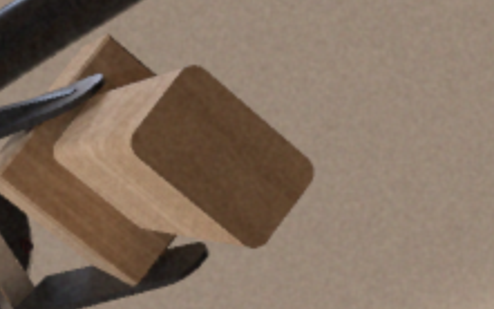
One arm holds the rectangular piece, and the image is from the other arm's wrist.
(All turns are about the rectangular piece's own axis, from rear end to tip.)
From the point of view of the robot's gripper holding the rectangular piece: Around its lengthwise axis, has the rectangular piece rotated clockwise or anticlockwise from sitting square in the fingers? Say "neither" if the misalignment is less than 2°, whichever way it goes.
clockwise
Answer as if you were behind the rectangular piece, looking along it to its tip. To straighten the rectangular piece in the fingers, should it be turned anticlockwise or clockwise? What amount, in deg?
18° anticlockwise
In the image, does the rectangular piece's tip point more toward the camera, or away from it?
toward
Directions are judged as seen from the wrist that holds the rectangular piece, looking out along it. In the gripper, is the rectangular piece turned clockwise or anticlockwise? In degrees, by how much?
18° clockwise
